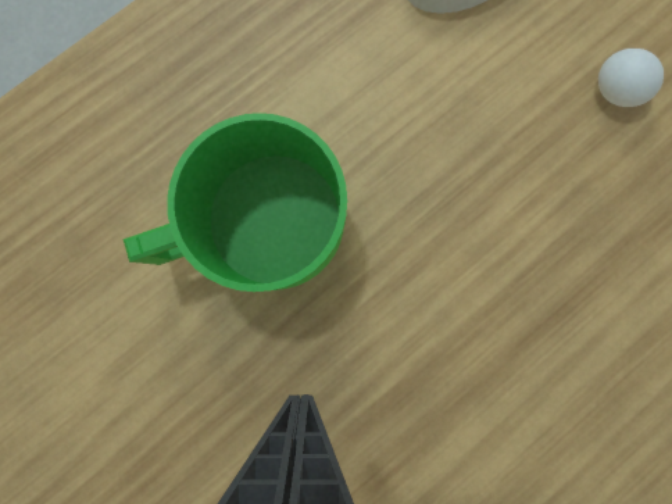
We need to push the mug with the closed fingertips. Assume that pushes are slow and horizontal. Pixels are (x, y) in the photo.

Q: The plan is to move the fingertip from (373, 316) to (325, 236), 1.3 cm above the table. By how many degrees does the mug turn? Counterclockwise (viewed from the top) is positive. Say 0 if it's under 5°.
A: 9
